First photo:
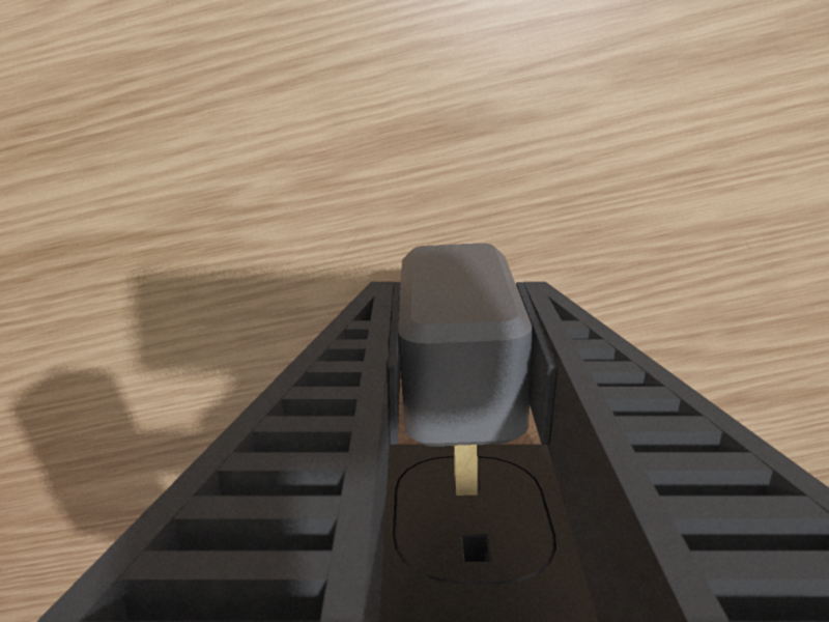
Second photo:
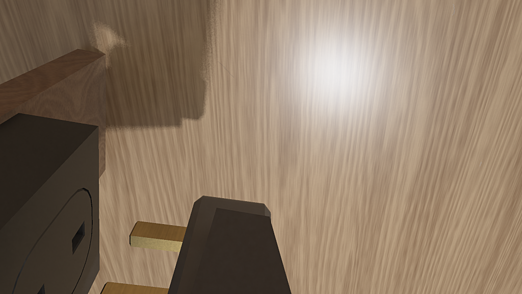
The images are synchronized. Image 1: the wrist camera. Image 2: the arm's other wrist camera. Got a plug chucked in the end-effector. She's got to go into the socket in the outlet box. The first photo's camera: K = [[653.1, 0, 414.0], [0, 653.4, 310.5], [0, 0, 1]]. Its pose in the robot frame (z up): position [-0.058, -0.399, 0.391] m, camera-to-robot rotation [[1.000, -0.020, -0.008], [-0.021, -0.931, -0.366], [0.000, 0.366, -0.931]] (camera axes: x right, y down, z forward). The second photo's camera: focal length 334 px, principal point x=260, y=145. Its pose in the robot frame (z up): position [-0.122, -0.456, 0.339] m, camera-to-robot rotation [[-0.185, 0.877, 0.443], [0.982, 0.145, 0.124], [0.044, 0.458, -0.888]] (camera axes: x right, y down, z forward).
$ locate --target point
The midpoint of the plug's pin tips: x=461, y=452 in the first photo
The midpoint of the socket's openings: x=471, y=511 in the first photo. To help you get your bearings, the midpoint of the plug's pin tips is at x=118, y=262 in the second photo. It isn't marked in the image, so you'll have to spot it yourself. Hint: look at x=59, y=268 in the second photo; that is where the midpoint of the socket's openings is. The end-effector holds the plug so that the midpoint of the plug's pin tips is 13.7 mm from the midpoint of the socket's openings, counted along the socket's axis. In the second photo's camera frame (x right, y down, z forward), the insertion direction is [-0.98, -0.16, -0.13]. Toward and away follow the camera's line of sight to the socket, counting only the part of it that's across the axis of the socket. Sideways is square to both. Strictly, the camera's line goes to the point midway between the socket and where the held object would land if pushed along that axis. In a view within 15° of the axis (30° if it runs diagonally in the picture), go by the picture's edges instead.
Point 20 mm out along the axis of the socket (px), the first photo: x=474, y=430
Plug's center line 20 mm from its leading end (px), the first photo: x=460, y=368
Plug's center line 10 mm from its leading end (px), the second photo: x=157, y=266
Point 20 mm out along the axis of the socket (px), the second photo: x=140, y=276
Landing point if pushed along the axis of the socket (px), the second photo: x=62, y=255
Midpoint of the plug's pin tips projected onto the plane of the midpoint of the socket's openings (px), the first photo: x=460, y=505

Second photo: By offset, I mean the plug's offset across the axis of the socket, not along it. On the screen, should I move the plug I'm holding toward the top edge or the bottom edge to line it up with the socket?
bottom

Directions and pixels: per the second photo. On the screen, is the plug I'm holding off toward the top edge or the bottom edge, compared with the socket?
top

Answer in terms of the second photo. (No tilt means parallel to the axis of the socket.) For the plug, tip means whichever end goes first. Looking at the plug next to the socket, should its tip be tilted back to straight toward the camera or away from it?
Its tip should be tilted back toward the camera.

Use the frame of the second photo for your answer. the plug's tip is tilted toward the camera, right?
no
